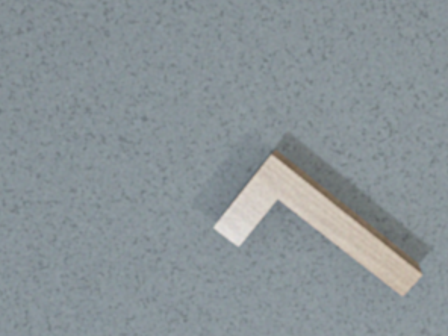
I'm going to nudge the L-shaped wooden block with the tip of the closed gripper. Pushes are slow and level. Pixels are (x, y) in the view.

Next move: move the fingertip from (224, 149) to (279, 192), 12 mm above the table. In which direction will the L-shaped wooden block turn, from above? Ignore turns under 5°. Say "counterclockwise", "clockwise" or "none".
none

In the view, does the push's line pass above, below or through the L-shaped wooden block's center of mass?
Through it

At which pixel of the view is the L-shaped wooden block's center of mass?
(317, 219)

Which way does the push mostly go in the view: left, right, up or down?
right
